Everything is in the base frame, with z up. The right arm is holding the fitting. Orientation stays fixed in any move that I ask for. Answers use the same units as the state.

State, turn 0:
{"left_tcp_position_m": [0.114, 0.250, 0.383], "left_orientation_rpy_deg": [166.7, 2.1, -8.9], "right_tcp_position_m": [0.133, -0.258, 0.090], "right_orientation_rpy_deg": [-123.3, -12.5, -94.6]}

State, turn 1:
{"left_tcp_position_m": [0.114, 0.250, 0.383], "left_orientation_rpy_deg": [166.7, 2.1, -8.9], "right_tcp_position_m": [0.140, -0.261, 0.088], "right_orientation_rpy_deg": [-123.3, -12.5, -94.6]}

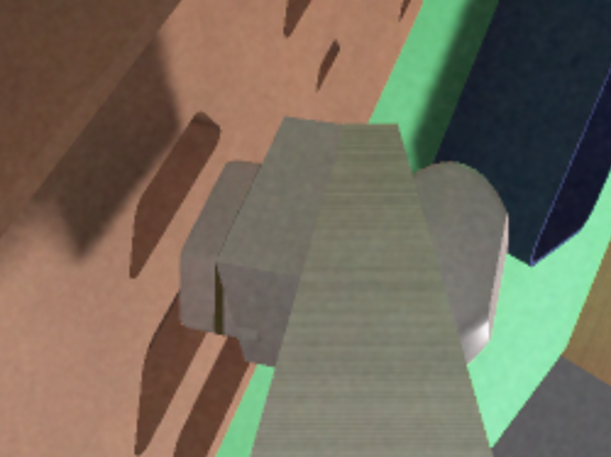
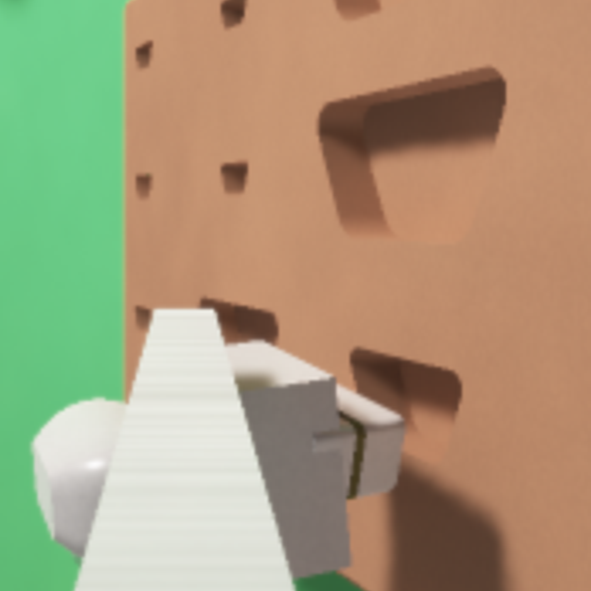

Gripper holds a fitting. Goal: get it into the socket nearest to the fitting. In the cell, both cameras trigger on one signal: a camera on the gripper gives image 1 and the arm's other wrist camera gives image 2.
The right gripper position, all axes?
[0.140, -0.261, 0.088]

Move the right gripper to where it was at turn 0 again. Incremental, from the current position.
[-0.007, 0.003, 0.002]
